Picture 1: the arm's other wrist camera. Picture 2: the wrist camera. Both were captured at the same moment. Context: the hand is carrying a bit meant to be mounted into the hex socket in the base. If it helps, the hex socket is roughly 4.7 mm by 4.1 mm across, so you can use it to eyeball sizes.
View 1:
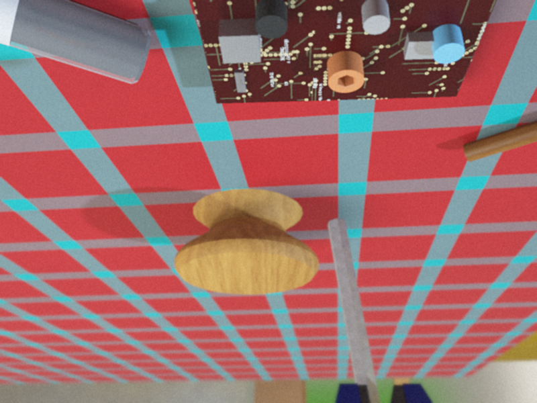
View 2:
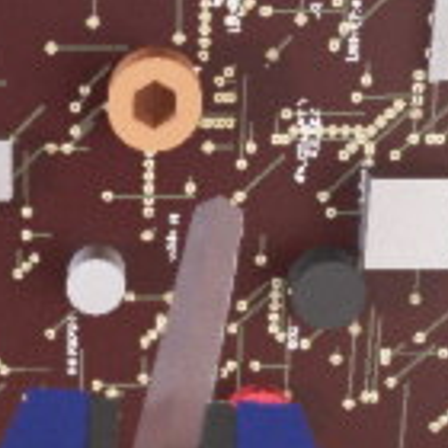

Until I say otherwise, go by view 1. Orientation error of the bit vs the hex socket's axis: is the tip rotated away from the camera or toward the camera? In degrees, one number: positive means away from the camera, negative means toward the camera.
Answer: 2.3
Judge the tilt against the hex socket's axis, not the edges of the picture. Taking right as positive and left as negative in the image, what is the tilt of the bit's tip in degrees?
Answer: -6.5°
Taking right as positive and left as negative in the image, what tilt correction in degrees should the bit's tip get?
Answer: 6.5°
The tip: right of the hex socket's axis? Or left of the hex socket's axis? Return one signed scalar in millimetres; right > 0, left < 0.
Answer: -4.4
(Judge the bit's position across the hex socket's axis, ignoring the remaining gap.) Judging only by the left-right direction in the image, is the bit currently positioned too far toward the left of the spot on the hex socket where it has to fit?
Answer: Yes
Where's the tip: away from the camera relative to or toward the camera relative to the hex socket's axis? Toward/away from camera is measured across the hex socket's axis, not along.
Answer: toward
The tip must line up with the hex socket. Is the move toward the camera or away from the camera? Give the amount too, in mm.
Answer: 0.7 mm away
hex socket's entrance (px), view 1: [346, 81]
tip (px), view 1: [336, 221]
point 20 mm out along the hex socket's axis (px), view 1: [351, 150]
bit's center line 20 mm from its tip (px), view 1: [352, 309]
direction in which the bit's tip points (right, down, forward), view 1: [-0.11, -0.87, 0.49]
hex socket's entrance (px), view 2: [154, 105]
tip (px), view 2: [218, 220]
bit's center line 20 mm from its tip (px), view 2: [196, 320]
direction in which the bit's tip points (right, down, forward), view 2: [0.23, -0.46, 0.86]
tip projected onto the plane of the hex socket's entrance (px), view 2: [202, 108]
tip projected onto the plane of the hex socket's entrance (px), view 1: [328, 81]
